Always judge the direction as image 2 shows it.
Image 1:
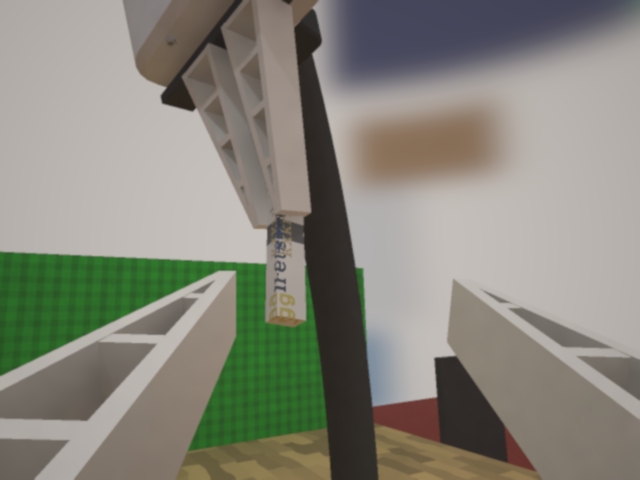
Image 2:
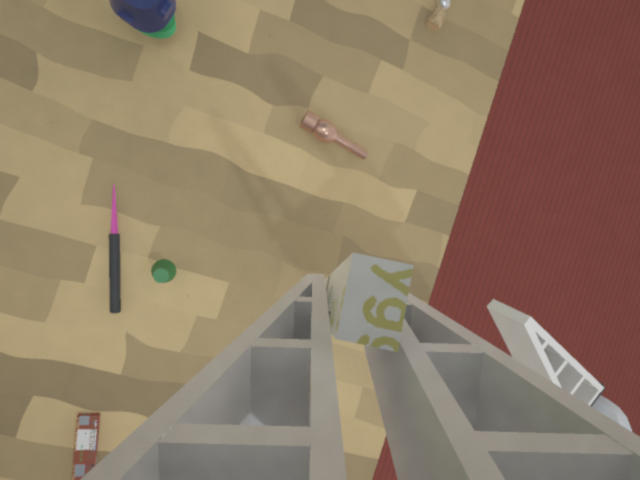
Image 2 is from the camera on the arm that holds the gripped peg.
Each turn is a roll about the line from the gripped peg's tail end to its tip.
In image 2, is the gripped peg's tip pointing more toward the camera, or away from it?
Away

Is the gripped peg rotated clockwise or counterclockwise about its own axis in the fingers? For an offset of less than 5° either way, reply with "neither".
Clockwise

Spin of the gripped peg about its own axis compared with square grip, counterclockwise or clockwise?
Clockwise
